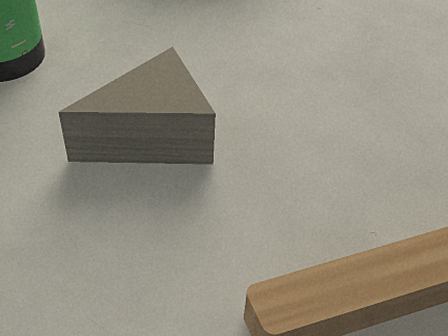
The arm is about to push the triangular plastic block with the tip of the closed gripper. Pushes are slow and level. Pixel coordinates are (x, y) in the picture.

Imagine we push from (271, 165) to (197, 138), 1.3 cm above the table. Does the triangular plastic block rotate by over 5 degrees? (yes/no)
no

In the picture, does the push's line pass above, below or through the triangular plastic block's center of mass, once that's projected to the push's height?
Through it

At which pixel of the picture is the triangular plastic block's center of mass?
(150, 115)

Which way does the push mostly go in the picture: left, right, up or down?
left
